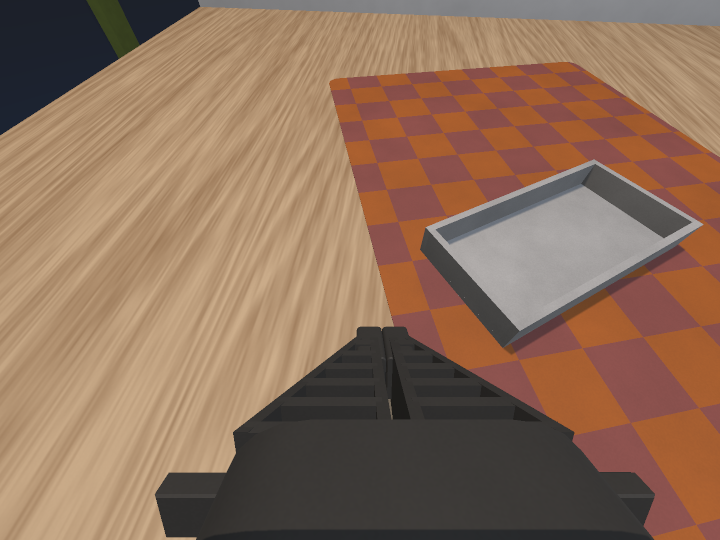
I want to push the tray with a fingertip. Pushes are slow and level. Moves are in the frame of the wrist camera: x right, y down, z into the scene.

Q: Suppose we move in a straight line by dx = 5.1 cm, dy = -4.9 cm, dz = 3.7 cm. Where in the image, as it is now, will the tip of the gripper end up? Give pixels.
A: (465, 244)

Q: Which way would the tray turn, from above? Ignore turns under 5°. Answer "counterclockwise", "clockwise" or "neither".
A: clockwise
